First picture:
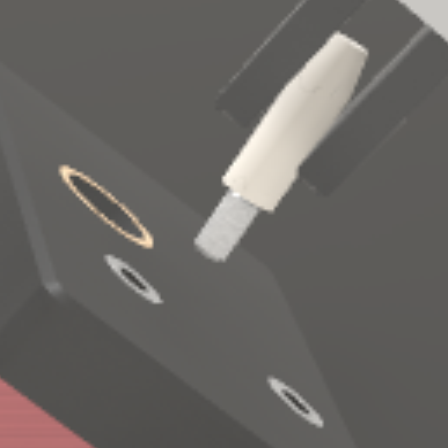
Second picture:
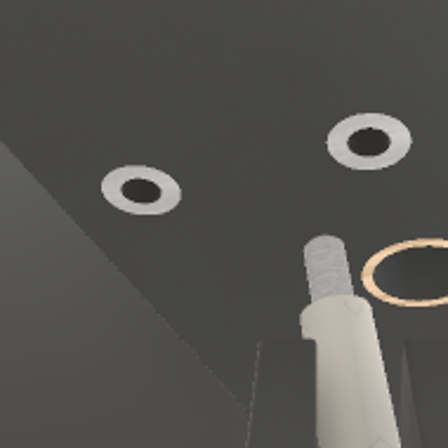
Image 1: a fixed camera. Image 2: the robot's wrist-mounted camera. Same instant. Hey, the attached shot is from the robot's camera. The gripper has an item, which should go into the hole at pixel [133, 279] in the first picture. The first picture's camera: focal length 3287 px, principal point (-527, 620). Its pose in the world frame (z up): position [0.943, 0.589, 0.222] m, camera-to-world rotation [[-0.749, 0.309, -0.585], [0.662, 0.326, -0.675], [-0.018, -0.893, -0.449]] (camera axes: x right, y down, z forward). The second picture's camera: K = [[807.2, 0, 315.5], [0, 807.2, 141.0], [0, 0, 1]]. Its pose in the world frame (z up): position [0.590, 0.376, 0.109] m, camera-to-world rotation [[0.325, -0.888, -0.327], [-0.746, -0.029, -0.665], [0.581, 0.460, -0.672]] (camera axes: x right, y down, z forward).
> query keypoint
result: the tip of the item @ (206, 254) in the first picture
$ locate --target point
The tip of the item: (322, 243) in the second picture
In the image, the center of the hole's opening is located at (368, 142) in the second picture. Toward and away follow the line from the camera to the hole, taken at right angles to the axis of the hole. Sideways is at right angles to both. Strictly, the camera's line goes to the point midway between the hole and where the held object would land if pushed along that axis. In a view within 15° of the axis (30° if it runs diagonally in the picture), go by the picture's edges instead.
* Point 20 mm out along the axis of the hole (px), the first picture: (222, 181)
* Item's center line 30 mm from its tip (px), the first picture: (319, 90)
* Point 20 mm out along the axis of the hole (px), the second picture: (376, 270)
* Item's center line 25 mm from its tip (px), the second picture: (355, 420)
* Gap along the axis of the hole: 8.2 mm
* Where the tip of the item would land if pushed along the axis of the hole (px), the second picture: (322, 195)
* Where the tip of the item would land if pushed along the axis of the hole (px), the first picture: (170, 293)

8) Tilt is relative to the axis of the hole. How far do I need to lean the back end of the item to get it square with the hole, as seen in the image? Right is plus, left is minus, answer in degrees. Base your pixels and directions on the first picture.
8°

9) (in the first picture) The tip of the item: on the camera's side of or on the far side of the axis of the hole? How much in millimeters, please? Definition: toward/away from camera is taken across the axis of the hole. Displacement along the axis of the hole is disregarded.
Far side, 11.5 mm

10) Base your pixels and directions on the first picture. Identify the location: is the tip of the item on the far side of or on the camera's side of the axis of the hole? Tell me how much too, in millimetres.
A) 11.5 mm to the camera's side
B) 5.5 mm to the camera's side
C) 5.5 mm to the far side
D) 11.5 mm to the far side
D

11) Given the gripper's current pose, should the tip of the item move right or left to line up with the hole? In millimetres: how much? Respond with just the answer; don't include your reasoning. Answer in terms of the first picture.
Left, 5.7 mm

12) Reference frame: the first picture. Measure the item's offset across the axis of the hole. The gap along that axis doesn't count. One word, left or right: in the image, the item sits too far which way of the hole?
right

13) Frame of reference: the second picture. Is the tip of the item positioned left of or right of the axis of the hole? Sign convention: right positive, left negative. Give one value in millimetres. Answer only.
-6.6

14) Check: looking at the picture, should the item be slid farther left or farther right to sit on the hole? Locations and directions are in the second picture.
Farther right
